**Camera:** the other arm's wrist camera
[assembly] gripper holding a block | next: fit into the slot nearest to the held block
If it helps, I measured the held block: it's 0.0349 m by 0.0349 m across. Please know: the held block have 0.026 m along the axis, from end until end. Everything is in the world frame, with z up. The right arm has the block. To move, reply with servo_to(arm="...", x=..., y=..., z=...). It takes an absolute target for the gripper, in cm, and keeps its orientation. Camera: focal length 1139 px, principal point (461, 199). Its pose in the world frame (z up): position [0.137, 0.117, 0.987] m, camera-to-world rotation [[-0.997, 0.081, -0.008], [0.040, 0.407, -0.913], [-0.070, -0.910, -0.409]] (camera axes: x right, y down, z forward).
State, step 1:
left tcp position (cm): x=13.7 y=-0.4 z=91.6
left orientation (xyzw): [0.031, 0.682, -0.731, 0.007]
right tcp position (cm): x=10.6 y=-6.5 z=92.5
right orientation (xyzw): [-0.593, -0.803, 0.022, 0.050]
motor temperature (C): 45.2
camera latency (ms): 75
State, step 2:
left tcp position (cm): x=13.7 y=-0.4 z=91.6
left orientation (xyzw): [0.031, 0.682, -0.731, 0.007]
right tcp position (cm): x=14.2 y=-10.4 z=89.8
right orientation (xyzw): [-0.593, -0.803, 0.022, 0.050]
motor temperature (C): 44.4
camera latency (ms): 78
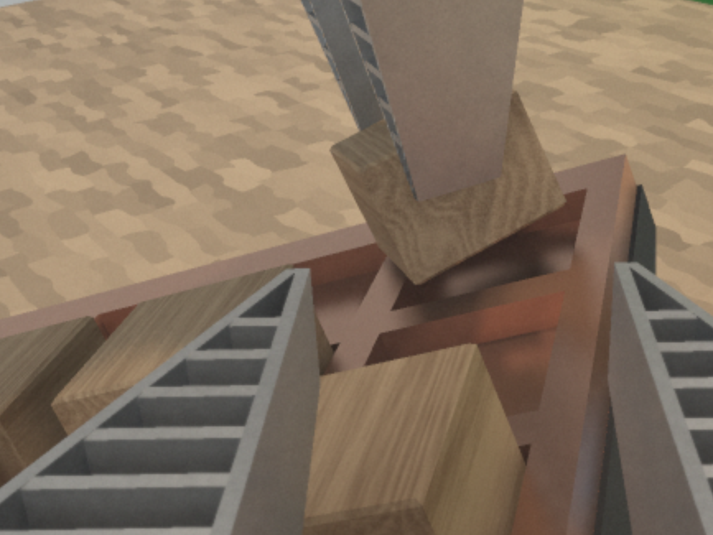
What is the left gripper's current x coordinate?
13.7
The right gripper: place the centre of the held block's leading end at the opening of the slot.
servo_to(arm="right", x=13.7, y=-9.8, z=89.6)
